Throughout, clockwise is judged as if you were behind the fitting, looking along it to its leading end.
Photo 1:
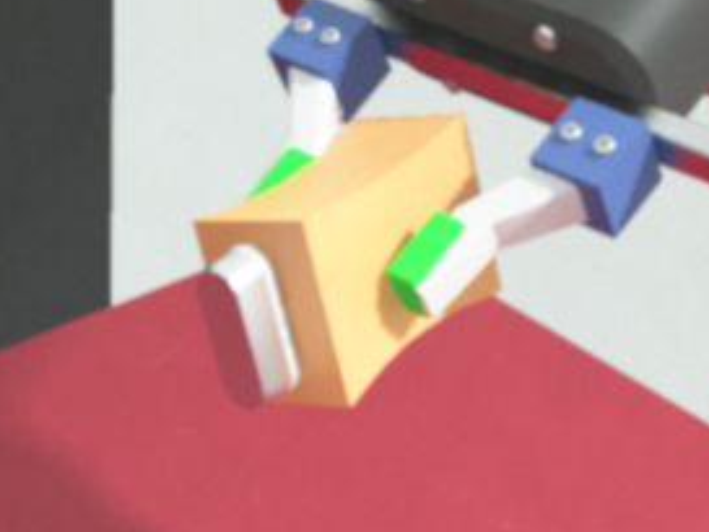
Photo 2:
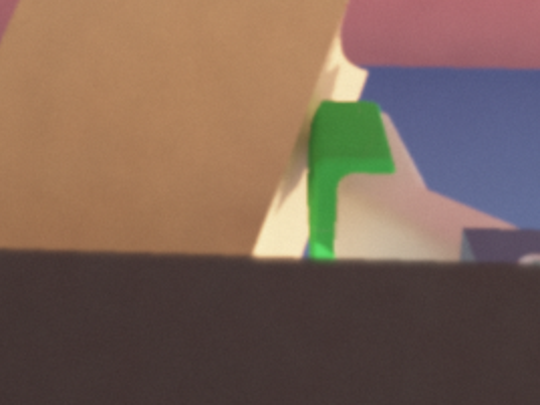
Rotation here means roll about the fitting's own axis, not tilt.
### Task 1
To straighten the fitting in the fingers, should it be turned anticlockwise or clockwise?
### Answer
anticlockwise
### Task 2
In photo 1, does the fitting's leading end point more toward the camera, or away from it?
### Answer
toward
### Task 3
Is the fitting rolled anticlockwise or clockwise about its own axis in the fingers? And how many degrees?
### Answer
clockwise, 19 deg
